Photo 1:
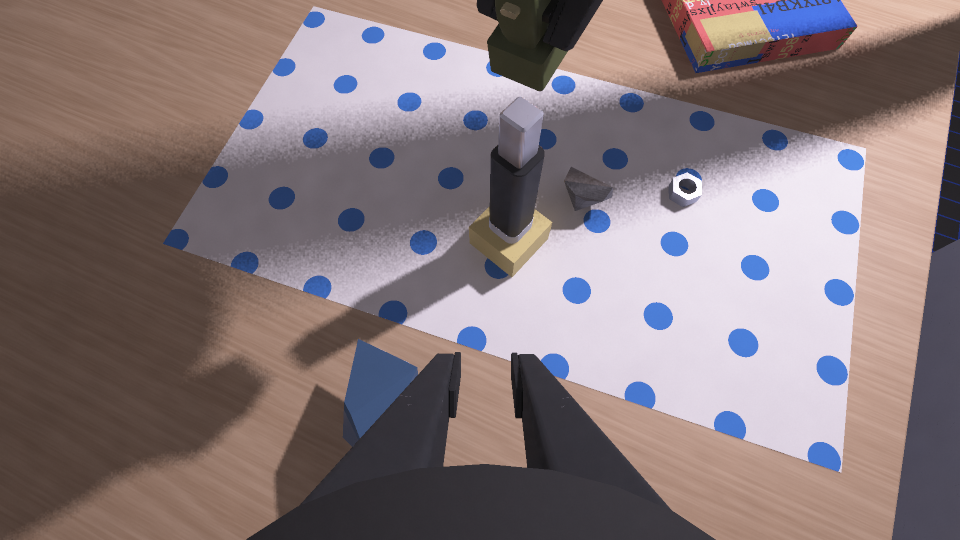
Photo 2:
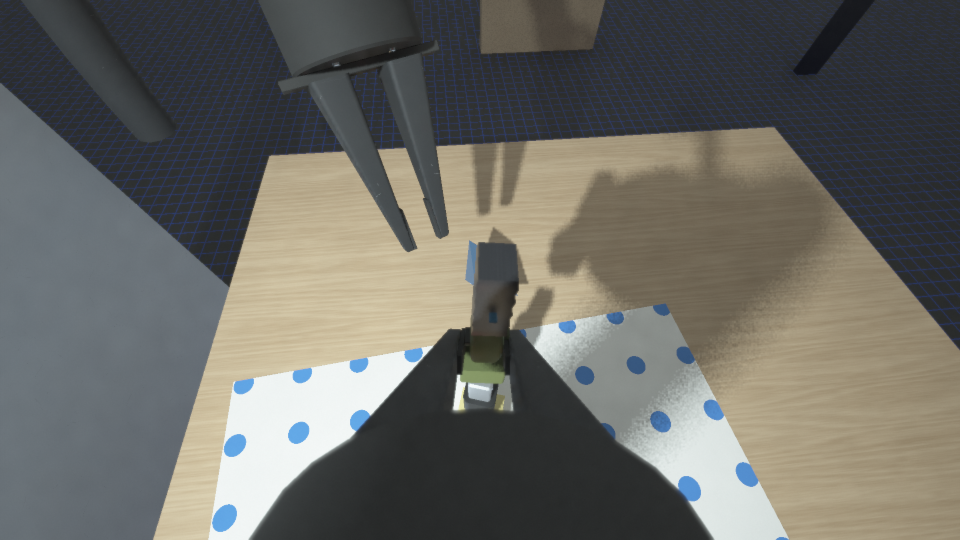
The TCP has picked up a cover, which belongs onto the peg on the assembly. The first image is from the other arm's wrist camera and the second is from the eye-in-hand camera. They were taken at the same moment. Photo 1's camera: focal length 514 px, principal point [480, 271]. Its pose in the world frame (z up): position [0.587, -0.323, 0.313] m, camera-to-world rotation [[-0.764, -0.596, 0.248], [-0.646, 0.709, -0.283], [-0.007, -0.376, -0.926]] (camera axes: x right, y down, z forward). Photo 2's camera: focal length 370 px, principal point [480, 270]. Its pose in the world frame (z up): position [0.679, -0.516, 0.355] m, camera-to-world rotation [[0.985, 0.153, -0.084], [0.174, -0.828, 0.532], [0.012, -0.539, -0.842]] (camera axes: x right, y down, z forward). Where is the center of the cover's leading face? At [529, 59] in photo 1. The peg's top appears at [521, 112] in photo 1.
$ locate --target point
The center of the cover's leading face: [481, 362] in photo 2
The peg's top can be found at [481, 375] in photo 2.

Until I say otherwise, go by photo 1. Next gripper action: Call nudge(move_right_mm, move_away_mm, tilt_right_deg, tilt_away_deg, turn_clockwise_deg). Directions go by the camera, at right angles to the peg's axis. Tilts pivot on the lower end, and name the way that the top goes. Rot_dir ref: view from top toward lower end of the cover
nudge(-1.0, -1.3, 5, 5, 11)
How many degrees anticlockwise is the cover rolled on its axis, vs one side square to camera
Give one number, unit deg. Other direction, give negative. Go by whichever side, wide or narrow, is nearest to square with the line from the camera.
-30
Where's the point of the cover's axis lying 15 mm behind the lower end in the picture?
[528, 30]
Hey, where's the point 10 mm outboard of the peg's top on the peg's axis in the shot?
[523, 96]
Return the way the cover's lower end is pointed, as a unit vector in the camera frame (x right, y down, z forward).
[0.11, 0.31, 0.95]
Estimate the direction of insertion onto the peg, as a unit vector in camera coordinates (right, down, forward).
[0.01, 0.38, 0.93]
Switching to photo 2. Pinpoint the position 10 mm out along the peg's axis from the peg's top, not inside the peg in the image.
[482, 370]
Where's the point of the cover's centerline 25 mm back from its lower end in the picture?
[485, 340]
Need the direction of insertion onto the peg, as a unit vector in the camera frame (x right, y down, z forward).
[-0.01, 0.54, 0.84]
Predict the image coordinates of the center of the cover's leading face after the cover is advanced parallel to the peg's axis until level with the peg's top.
[481, 378]
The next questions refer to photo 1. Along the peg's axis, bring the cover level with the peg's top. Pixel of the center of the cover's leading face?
[524, 110]
